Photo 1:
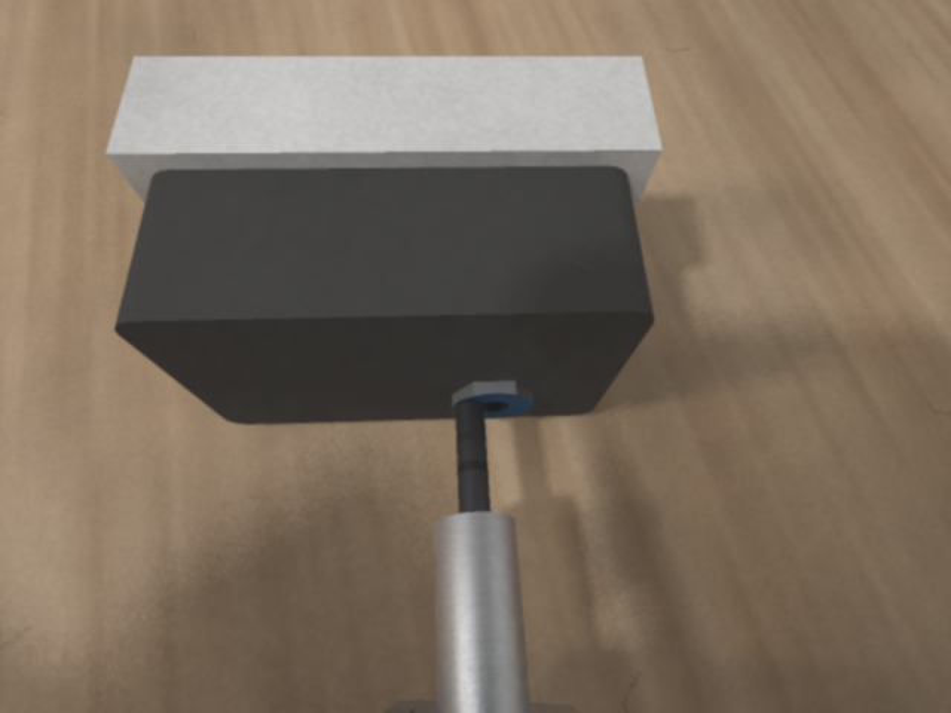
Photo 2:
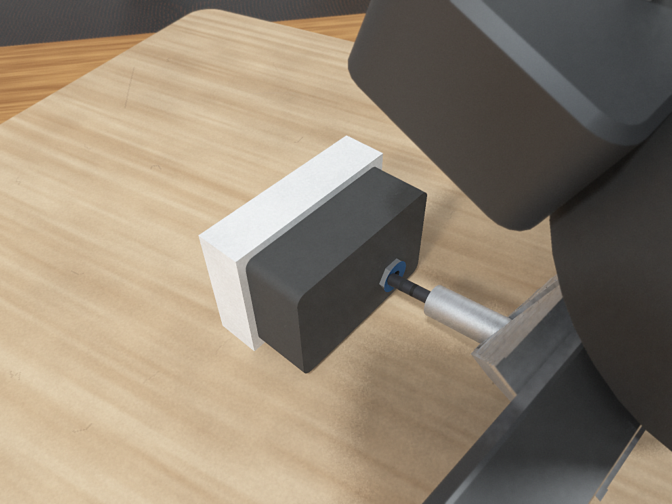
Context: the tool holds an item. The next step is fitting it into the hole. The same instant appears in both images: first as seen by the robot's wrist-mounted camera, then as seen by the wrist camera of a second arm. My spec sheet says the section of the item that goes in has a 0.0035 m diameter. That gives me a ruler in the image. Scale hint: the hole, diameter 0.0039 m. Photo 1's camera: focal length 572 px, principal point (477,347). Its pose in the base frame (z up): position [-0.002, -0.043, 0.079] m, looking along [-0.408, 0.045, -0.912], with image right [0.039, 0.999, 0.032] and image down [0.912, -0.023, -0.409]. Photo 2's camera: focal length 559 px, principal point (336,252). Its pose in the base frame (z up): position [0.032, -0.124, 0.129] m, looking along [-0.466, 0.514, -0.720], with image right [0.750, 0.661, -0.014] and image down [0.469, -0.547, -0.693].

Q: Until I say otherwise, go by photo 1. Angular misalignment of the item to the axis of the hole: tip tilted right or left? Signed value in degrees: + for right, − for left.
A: -1
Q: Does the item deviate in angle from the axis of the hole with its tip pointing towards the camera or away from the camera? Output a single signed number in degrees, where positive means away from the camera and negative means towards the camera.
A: +7
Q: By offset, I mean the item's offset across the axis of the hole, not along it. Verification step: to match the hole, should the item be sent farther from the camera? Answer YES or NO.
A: YES
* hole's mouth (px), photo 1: (493,406)
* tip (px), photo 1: (469,403)
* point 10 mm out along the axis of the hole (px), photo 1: (497,488)
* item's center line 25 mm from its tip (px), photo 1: (480,638)
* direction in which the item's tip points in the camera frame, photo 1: [-0.05, -0.86, 0.52]
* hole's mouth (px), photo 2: (395,276)
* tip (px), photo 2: (389,278)
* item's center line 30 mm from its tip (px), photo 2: (489,328)
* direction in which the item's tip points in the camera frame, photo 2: [-0.75, -0.38, 0.55]
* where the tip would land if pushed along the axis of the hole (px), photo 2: (388,277)
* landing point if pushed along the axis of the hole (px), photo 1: (469,401)
